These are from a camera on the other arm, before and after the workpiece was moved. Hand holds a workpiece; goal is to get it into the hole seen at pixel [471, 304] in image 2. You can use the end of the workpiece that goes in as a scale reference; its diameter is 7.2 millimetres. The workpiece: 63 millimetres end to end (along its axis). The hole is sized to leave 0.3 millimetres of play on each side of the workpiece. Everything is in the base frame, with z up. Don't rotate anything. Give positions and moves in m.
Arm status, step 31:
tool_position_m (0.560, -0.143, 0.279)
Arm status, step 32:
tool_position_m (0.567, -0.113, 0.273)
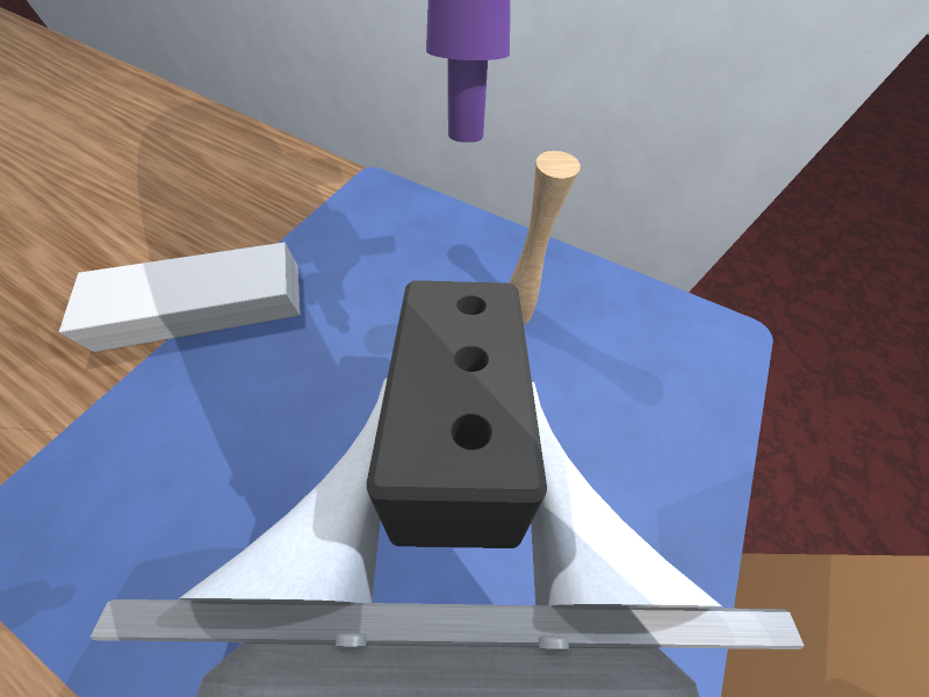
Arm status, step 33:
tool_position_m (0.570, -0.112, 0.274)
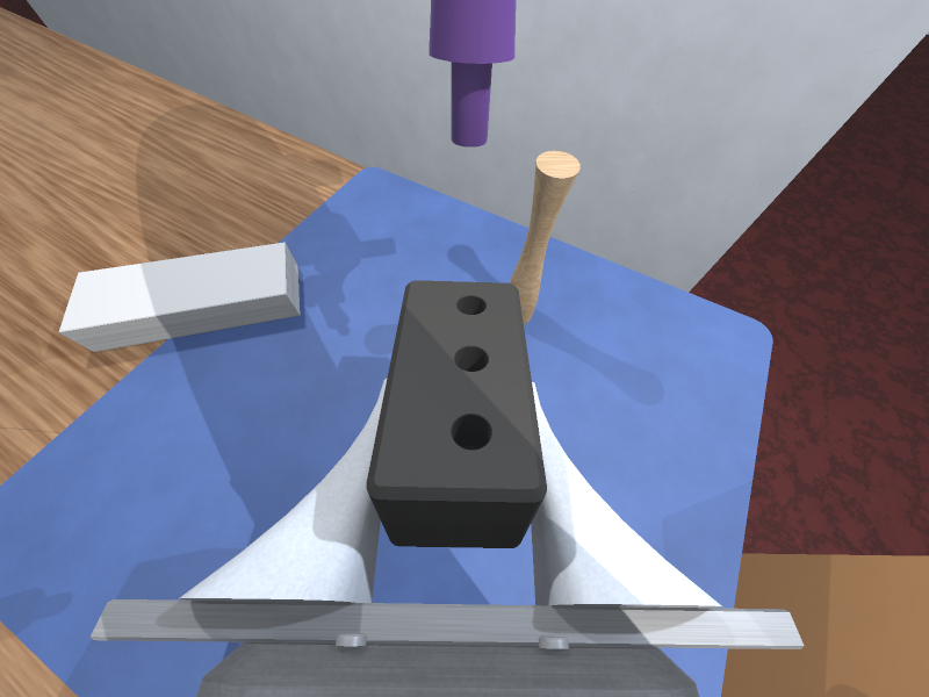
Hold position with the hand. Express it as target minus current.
(0.000, 0.000, 0.000)
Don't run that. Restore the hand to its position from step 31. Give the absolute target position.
(0.560, -0.143, 0.279)
